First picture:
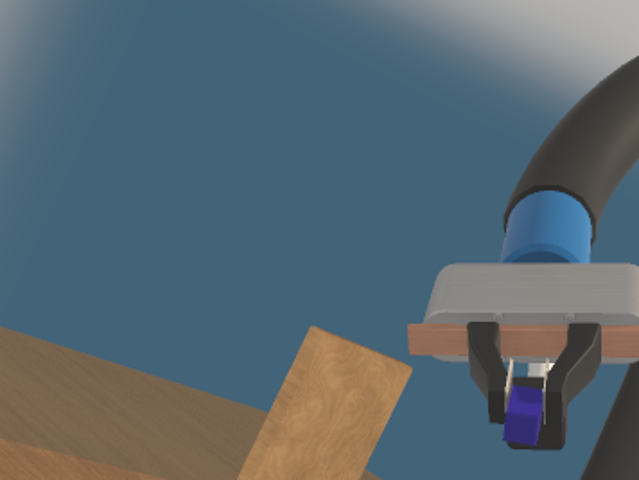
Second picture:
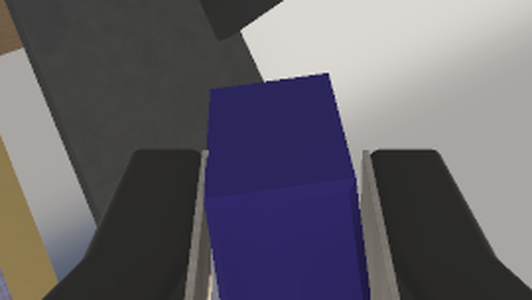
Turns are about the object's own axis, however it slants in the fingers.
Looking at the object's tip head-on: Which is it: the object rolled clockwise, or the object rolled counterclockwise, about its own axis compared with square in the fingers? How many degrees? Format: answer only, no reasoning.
Clockwise, 8°
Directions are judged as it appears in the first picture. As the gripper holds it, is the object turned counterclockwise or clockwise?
Clockwise
